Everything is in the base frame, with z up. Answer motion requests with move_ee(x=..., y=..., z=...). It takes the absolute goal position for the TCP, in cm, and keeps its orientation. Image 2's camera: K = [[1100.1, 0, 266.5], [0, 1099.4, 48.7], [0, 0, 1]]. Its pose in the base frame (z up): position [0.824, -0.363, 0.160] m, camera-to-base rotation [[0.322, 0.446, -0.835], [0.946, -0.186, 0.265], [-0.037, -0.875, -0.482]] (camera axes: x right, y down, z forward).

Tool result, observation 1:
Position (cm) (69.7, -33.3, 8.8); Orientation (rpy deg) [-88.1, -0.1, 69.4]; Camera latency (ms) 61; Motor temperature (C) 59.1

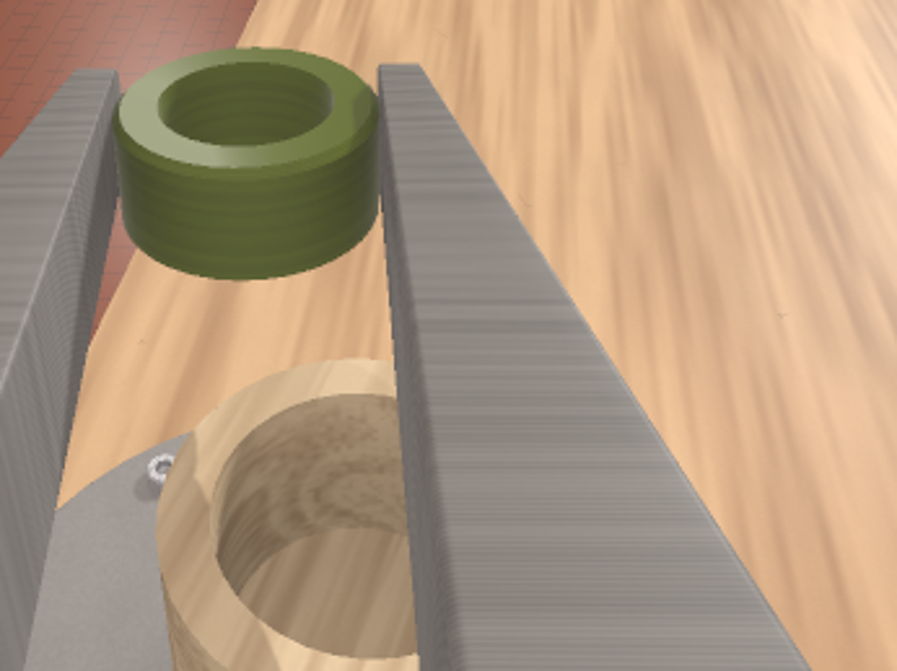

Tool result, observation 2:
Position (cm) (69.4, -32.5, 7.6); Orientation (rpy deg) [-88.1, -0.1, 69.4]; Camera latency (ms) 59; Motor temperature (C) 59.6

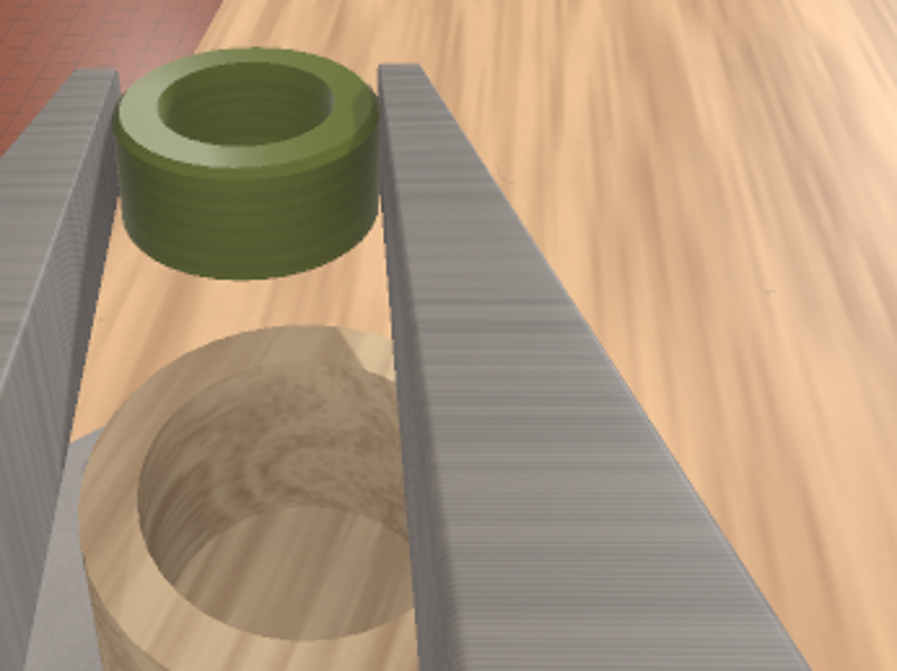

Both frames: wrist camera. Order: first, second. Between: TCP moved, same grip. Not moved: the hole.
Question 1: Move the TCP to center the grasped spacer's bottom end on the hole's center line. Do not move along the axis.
move_ee(x=73.7, y=-33.3, z=7.6)

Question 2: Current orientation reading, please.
[-88.1, -0.1, 69.4]
